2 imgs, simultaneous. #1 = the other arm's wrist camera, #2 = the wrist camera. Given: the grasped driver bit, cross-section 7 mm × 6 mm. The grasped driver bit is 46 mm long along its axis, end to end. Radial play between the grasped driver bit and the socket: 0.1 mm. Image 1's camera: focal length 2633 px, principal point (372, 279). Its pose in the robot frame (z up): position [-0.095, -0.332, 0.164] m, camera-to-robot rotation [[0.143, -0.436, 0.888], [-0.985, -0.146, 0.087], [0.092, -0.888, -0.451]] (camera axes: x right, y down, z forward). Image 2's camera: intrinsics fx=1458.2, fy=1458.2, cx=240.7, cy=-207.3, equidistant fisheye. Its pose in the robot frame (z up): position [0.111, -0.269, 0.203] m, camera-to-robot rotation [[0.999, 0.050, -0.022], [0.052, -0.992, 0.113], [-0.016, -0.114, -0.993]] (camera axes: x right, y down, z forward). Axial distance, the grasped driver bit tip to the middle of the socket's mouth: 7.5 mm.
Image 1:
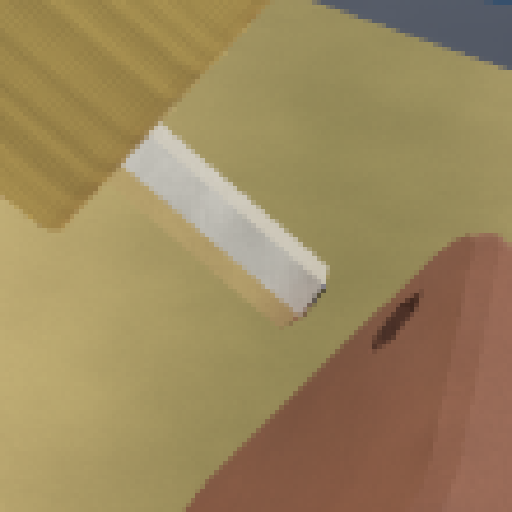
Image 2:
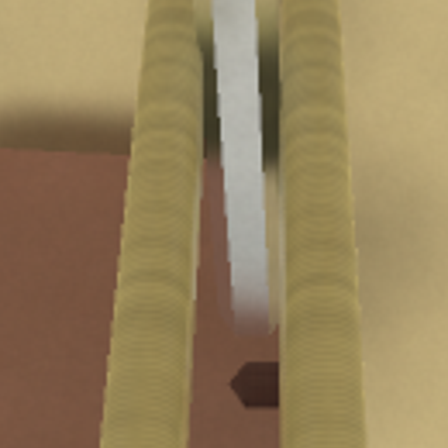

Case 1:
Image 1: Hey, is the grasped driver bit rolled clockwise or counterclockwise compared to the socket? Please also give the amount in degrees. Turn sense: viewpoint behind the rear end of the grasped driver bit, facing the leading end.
counterclockwise, 1°

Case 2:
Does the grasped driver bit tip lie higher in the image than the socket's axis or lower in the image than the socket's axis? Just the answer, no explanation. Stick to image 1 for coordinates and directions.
lower

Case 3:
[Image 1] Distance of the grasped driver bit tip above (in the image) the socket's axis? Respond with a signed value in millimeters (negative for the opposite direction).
-3.6

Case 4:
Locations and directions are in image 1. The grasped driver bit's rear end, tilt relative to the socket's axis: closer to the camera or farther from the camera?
closer

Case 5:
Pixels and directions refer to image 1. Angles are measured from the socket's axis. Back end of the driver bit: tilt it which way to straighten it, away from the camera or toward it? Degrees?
Away from the camera, 4°

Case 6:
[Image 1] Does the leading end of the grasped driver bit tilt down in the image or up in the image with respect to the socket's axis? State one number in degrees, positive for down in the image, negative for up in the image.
1
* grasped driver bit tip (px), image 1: (306, 300)
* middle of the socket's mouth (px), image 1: (396, 321)
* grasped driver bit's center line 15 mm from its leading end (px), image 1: (180, 192)
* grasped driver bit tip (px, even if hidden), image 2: (253, 314)
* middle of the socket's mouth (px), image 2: (263, 384)
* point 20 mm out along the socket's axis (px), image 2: (268, 256)
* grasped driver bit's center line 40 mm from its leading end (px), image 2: (236, 19)
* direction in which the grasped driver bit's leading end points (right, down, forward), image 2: [0.04, 0.85, 0.52]
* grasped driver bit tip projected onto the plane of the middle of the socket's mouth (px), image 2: (251, 359)
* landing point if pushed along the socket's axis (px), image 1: (370, 352)

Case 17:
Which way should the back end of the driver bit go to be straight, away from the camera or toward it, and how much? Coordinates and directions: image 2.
Away from the camera, 3 degrees.
